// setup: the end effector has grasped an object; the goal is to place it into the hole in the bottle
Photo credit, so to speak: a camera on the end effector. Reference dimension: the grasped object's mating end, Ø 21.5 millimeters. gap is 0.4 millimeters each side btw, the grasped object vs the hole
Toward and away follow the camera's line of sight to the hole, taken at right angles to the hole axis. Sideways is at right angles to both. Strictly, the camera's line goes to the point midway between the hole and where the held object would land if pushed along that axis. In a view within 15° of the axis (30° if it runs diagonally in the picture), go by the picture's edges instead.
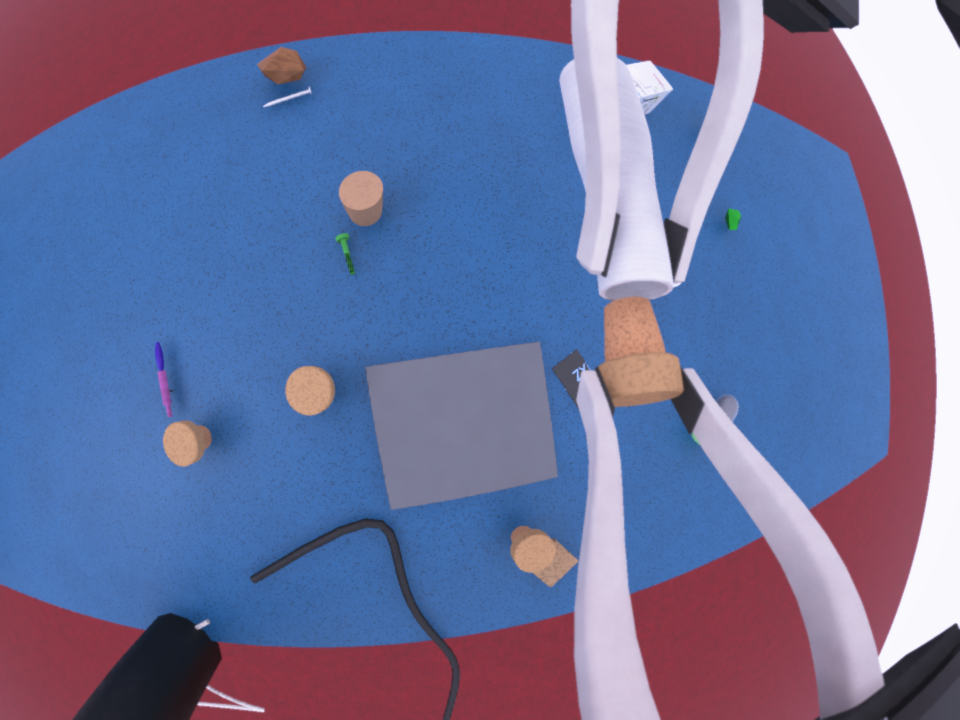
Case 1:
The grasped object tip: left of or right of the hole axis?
left

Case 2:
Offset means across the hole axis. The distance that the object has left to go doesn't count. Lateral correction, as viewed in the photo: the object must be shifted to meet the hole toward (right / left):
Right

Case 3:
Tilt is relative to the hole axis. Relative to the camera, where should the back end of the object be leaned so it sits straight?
Away from the camera

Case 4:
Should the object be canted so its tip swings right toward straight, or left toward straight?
Right

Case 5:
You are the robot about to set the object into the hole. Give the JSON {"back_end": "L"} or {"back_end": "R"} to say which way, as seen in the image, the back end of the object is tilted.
{"back_end": "R"}

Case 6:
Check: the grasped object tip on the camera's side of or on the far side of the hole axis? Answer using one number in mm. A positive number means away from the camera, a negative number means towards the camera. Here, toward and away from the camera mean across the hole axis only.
+11

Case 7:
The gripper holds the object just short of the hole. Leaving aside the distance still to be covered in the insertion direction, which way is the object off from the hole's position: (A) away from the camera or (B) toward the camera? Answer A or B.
A

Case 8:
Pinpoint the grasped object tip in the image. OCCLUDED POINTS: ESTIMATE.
x=627, y=306

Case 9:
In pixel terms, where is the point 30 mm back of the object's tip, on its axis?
x=639, y=388

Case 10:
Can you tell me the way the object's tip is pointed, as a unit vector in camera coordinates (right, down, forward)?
[-0.04, -0.96, 0.26]

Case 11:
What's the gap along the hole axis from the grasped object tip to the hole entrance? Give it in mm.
2 mm

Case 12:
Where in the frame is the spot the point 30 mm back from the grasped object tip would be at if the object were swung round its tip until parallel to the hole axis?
x=633, y=390

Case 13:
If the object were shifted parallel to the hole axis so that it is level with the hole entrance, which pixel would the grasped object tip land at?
x=626, y=300

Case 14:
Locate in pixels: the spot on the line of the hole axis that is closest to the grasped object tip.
x=637, y=297

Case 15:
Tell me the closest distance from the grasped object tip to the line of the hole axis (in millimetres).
11 mm
